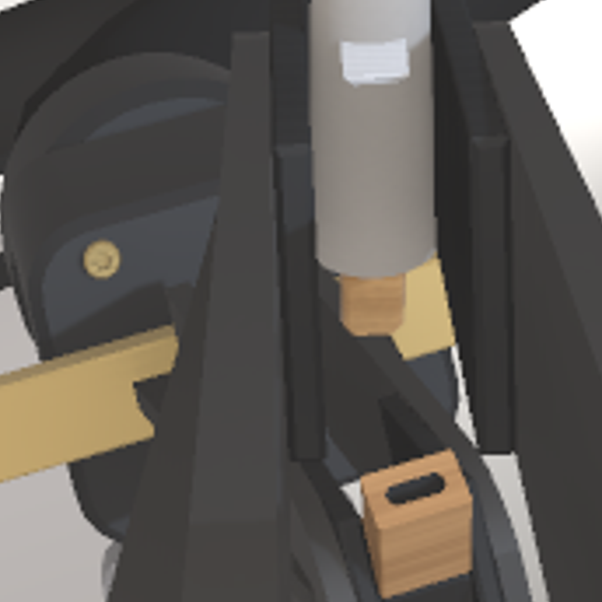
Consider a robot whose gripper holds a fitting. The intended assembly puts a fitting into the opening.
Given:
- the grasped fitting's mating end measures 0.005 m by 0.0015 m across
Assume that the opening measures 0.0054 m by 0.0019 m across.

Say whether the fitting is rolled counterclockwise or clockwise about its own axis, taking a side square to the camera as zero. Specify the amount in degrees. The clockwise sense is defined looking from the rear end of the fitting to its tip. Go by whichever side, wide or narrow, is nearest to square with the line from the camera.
Counterclockwise, 3.7°

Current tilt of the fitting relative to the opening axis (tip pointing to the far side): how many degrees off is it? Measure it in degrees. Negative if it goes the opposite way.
-0.8

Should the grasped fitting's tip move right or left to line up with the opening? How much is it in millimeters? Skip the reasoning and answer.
Right, 3.1 mm

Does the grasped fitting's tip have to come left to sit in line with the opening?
No

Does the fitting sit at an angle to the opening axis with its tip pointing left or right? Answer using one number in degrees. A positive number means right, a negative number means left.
-1.2

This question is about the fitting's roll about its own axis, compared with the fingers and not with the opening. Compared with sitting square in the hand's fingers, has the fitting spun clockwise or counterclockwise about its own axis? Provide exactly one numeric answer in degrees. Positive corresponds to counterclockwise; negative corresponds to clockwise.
0.0

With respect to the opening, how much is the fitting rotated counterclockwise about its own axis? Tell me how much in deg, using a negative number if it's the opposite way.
-15.0

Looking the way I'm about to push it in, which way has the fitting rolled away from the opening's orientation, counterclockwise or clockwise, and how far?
Clockwise, 15.0°.
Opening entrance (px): (415, 489)
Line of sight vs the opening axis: 28.7°
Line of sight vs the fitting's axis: 34.1°
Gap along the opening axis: 23.2 mm
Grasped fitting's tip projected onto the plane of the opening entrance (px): (380, 480)
